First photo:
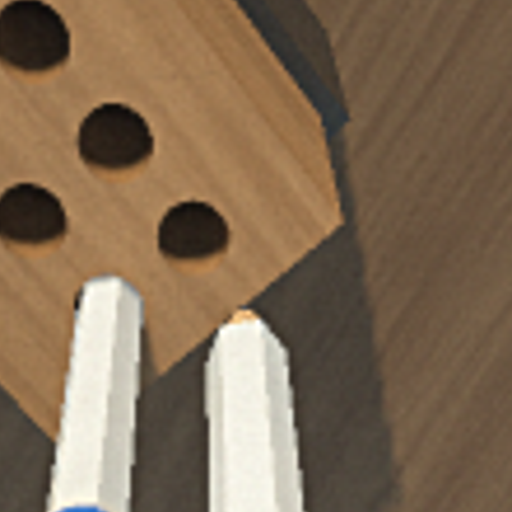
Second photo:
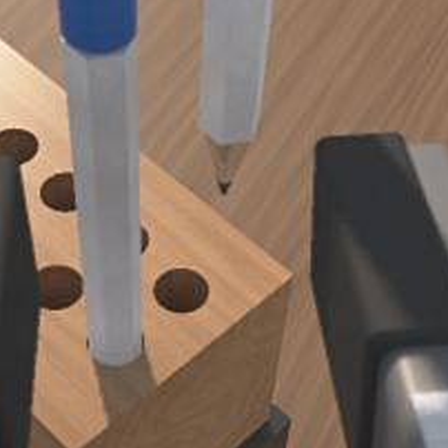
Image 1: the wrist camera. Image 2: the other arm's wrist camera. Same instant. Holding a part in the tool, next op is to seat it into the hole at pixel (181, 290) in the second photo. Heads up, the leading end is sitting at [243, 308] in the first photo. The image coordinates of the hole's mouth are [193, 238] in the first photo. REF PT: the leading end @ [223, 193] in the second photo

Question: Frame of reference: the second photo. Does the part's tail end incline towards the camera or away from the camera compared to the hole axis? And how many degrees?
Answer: 0 degrees

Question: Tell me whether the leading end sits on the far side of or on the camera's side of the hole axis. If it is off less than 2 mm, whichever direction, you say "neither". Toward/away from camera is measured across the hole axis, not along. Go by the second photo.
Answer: neither
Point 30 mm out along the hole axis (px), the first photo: [193, 332]
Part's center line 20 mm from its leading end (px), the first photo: [248, 381]
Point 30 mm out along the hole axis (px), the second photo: [185, 158]
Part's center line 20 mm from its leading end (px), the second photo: [232, 86]
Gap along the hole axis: 23 mm
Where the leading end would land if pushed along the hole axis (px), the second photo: [216, 289]
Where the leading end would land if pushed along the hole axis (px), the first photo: [238, 239]
